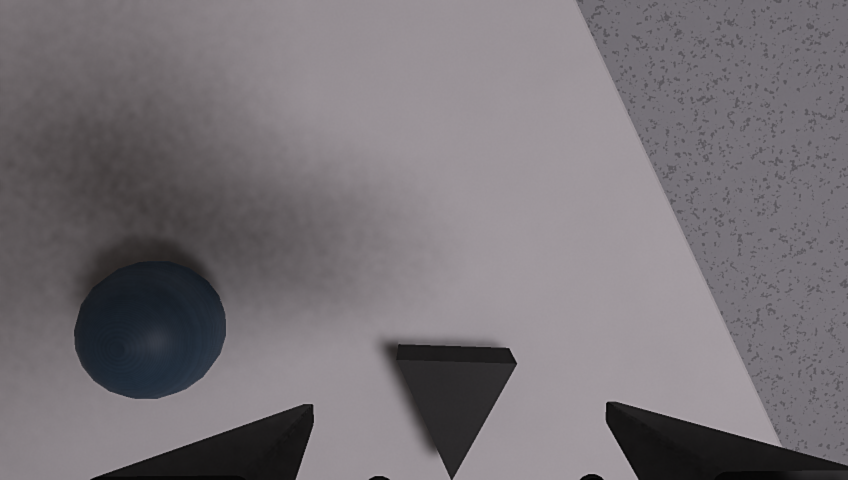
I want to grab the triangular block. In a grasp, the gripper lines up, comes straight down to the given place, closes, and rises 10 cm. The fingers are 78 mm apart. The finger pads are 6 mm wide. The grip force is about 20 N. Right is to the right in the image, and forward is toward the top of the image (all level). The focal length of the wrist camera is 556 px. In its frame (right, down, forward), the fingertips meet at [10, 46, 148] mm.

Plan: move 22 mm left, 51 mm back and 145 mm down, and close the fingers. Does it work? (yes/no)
no
